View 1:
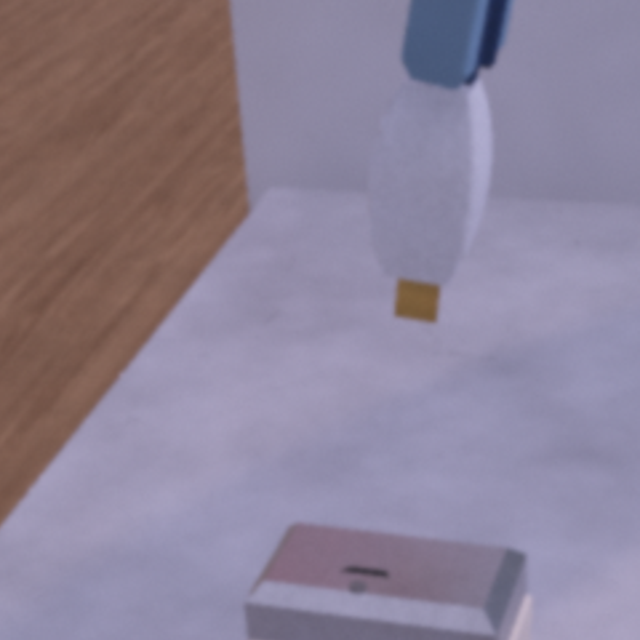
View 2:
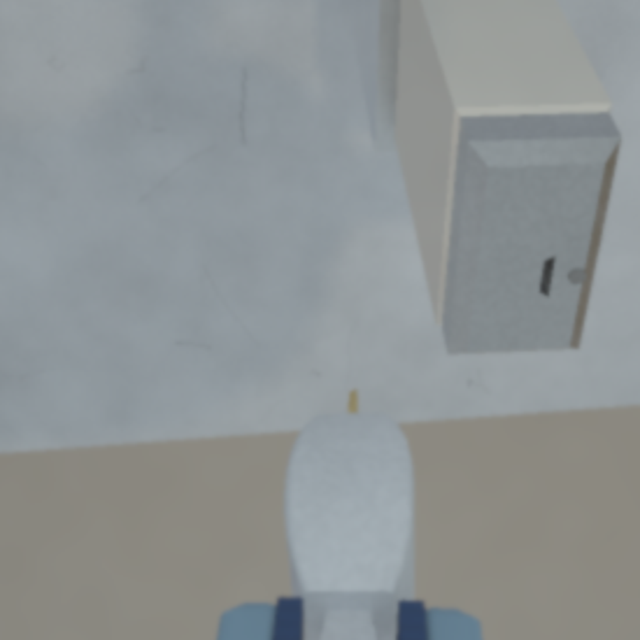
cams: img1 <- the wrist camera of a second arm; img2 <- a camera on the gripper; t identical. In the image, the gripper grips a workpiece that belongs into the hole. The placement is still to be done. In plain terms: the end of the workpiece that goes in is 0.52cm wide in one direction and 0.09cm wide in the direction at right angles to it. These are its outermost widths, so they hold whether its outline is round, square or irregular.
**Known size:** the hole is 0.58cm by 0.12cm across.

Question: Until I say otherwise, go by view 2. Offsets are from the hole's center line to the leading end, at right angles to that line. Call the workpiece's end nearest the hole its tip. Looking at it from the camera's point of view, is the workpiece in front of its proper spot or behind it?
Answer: front

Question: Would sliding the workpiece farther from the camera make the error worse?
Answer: No

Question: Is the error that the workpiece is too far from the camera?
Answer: No

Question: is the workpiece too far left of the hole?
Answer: yes

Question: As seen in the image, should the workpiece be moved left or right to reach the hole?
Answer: Right

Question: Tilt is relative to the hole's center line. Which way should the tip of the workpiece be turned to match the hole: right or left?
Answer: Left

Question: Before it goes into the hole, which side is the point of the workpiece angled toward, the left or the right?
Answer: It's angled toward the right.

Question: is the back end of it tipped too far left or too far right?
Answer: left

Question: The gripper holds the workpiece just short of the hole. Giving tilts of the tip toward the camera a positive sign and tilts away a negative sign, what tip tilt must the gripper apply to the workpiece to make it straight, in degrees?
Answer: +8°

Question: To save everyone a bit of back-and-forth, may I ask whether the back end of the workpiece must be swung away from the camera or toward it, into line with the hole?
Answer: Away

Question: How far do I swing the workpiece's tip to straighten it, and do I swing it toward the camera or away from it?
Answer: 8°, toward the camera
